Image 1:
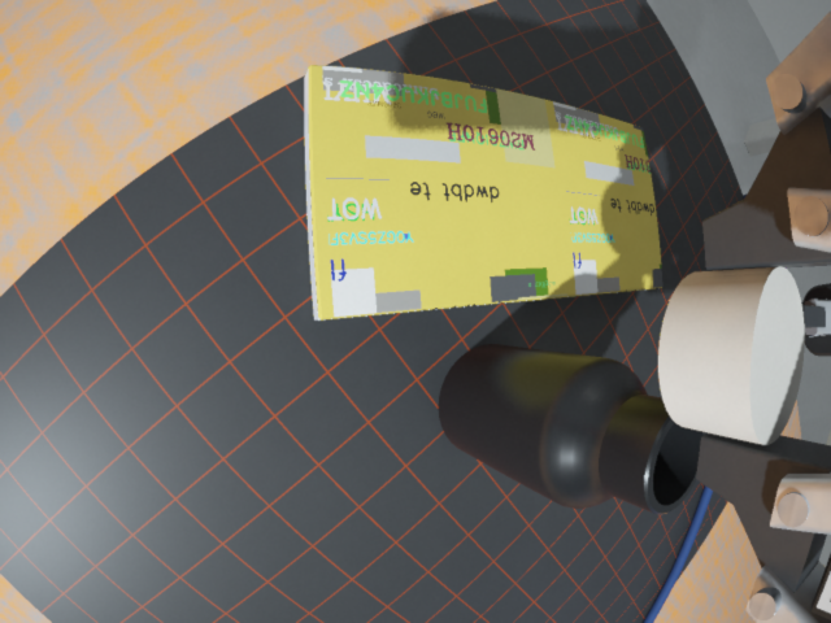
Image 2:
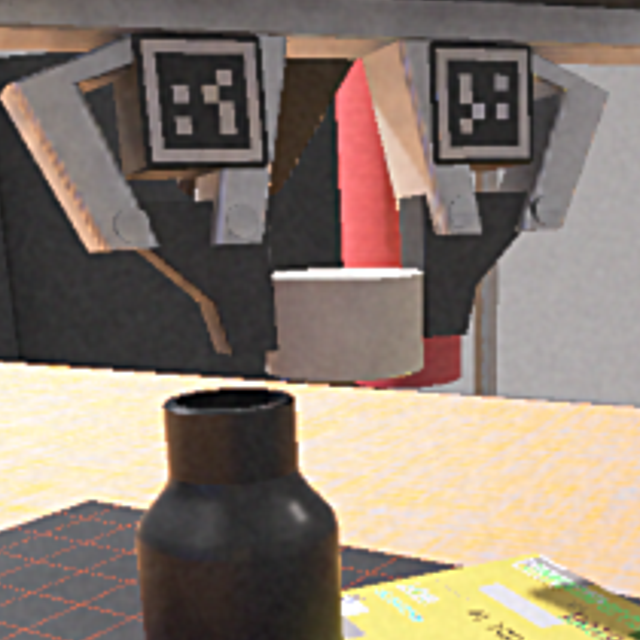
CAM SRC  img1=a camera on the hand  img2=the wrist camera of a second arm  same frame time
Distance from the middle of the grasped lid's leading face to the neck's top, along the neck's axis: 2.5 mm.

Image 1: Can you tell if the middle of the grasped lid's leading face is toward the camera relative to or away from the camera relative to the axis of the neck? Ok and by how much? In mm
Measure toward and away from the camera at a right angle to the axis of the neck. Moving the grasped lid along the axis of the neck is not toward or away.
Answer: Toward, 5.9 mm

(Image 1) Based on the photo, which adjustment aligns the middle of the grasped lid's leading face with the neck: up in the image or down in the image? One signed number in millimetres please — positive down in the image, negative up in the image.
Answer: 18.0

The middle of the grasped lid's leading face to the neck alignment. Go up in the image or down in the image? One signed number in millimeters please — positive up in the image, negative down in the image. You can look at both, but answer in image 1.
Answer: -18.0

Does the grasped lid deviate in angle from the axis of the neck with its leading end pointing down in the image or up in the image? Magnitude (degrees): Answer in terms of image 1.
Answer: 0°

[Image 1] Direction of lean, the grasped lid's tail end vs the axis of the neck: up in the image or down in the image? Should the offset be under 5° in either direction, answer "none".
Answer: none
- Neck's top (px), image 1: (680, 460)
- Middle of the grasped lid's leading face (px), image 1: (699, 350)
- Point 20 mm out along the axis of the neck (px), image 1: (784, 488)
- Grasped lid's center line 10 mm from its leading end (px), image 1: (754, 354)
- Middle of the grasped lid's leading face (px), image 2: (345, 369)
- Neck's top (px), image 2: (229, 398)
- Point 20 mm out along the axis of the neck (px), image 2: (219, 260)
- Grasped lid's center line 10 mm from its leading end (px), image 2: (342, 304)
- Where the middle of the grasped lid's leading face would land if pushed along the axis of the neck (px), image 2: (346, 385)
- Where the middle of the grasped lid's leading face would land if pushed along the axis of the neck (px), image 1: (686, 349)

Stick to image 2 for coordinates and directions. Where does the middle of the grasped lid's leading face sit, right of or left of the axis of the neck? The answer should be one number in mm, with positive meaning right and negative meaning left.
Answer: 17.8

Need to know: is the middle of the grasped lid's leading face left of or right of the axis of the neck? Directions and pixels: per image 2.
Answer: Right
